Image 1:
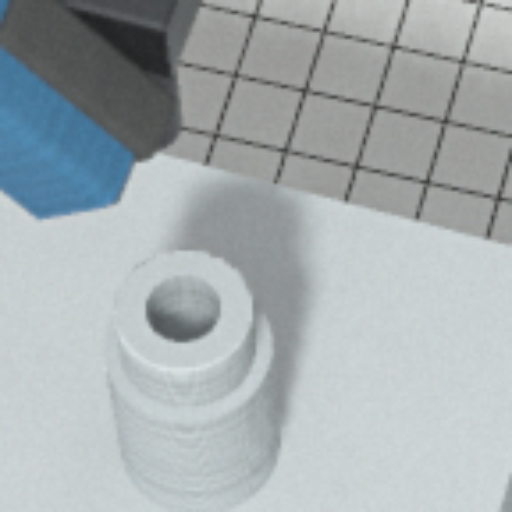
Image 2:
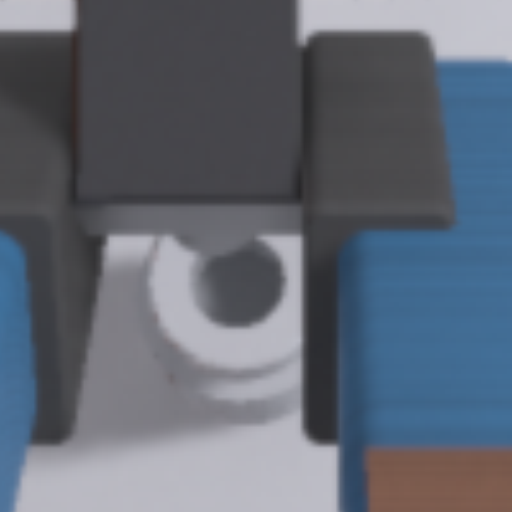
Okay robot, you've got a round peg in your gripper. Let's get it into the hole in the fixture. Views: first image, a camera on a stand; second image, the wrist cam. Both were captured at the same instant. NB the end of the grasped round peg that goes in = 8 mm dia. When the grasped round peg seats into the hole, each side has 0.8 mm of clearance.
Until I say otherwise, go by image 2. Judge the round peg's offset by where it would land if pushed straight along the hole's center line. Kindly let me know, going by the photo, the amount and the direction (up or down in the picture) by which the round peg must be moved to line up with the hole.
Up, 1.4 mm
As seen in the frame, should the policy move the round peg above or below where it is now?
Above
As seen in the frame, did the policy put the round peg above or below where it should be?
Below
